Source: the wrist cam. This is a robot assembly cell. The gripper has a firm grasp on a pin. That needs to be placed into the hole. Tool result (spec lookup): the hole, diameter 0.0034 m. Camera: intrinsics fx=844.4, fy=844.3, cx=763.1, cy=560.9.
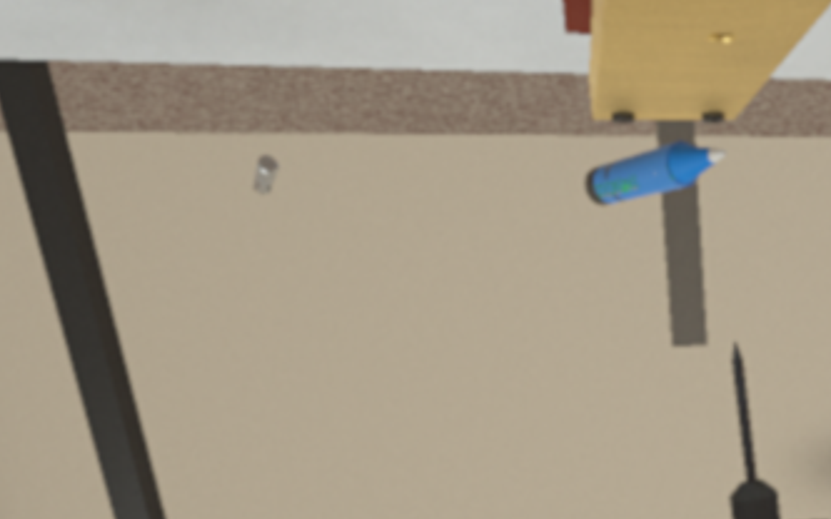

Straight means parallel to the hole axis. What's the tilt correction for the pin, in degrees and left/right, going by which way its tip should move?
4° right

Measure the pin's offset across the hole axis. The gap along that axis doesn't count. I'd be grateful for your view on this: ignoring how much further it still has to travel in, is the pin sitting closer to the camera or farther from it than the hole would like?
farther

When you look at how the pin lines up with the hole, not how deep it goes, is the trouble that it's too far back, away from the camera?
Yes
